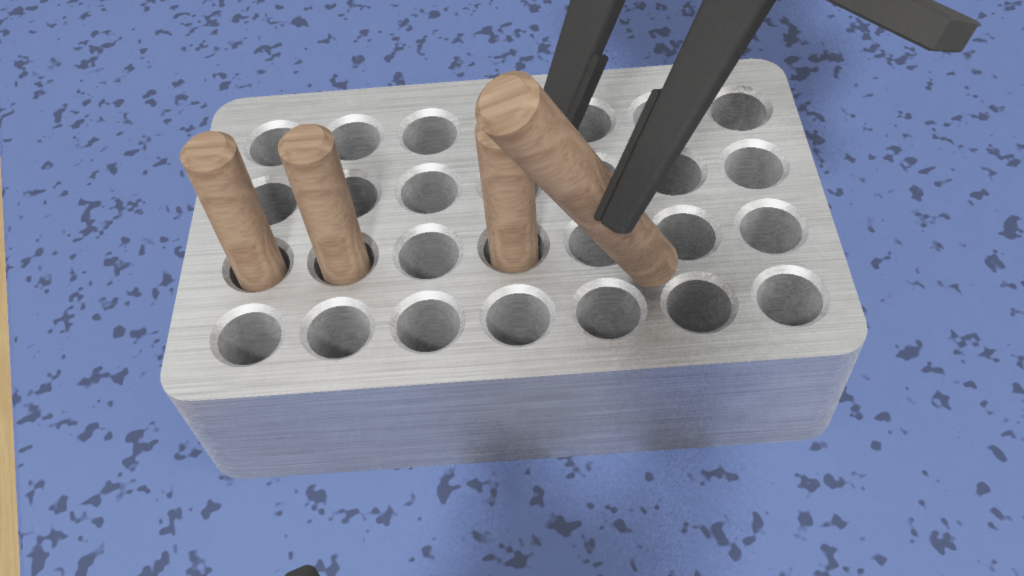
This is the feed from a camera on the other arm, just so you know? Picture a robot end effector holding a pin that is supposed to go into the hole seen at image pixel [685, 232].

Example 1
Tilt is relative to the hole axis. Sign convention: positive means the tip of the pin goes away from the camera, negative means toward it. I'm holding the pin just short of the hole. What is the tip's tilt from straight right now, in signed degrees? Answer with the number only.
19
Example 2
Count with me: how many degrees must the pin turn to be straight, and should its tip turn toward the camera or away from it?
19 degrees, toward the camera.
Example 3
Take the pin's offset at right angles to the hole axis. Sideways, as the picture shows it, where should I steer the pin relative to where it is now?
Further right
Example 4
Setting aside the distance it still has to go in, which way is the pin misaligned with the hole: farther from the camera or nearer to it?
Nearer
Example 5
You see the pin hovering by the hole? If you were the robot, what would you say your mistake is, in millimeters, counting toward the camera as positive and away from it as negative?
+15.3 mm
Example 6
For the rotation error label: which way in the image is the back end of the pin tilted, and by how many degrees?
Left, 20°
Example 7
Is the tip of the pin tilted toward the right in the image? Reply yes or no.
yes
